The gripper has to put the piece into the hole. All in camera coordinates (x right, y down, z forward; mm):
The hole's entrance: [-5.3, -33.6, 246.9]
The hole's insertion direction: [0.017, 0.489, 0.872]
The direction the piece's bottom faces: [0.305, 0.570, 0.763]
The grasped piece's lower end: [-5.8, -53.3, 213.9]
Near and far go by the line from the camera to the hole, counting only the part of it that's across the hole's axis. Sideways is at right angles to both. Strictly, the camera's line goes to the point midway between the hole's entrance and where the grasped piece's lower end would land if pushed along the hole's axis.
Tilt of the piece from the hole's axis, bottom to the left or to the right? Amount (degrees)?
right, 16°
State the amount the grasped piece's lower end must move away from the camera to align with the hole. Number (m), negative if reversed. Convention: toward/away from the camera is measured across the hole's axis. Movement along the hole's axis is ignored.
-0.0009
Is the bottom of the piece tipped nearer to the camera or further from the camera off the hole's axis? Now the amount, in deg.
nearer, 8°
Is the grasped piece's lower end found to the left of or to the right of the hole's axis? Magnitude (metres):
right, 0.0002 m
